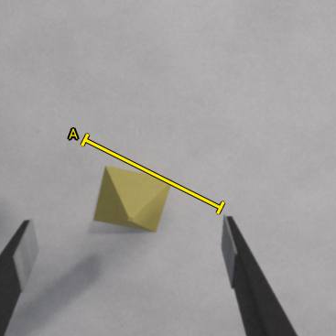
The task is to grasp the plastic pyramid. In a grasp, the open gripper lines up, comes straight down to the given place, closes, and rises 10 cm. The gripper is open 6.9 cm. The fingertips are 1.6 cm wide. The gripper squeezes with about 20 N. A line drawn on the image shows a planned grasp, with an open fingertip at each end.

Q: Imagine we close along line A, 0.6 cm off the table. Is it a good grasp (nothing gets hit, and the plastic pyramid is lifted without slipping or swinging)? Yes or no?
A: No
